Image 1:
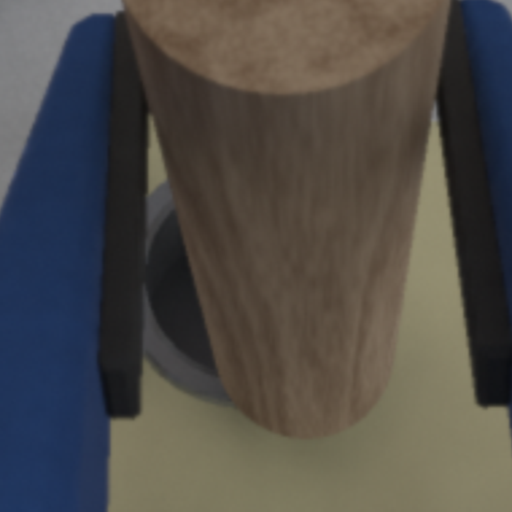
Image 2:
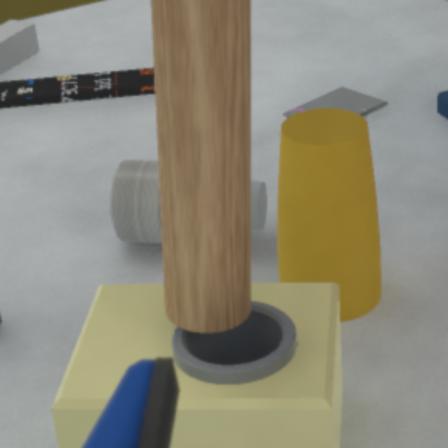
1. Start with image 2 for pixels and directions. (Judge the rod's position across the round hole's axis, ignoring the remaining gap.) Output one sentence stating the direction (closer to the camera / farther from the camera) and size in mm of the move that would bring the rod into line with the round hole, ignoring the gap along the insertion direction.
Move it 8.8 mm closer to the camera.
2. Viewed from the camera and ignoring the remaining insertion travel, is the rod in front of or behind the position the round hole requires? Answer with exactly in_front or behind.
behind
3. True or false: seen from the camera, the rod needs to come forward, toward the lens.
True
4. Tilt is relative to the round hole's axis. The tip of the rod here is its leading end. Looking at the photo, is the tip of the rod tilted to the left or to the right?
To the left.
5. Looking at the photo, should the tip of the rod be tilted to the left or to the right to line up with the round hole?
To the right.
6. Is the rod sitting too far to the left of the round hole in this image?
Yes
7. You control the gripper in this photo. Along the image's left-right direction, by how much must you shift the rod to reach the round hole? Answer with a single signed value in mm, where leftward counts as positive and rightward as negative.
-5.0 mm
